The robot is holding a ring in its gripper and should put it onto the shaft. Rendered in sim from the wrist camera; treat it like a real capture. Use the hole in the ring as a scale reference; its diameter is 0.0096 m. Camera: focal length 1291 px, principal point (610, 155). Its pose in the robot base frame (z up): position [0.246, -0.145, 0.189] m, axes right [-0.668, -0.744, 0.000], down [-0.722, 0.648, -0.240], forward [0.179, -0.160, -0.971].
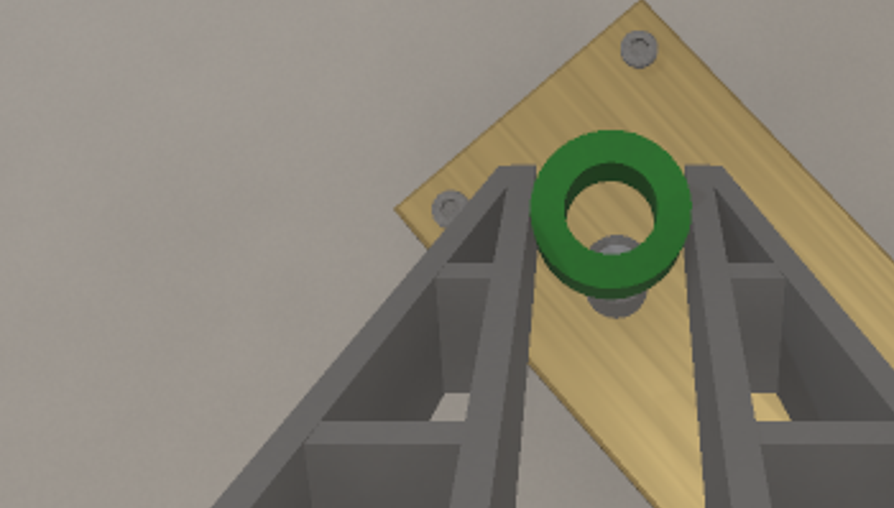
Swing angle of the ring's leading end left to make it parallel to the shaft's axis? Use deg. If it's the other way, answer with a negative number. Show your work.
Leading end at (610, 224)
10 mm back along its center line: (611, 206)
If it were straight, that would be at (609, 205)
The difference has a component of 1.2 px right
At about 9.8 px/mm, that's 1.2 / 9.8 = 0.1 mm
Its top leans asin(0.1 / 10) = 1° that way, so its leading end points left
So: -1
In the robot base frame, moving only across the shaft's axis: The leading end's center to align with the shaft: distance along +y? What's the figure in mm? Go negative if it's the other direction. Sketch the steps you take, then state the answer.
Move right ≈ 0.8 mm, along [-0.67, -0.74, 0.00]
Move toward the bottom of the picture ≈ 3.6 mm, along [-0.74, 0.67, 0.00]
y: 0.8 × -0.74 + 3.6 × 0.67 = 1.8 mm
So: 1.8
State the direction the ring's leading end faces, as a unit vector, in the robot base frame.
[0.01, 0.01, -1.00]
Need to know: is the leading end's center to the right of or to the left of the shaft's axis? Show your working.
Leading end at (610, 224), shaft at (616, 266)
Gap along the axis ≈ 7.3 mm
Pushed straight on, it lands at (610, 236)
Its miss has a component of 6.9 px left
Scale that way ≈ 8.72 px/mm
Offset = 6.9 / 8.72 = 0.8 mm
So: left
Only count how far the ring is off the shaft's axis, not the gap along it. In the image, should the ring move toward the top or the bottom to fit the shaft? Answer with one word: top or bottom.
bottom
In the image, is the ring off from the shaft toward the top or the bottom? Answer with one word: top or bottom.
top
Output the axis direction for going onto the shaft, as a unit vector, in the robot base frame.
[0.00, 0.00, -1.00]
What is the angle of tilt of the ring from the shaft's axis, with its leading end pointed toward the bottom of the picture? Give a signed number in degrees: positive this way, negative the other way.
0
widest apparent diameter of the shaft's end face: 46 px
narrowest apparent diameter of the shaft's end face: 45 px
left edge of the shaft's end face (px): (594, 266)
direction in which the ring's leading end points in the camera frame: [-0.01, 0.24, 0.97]
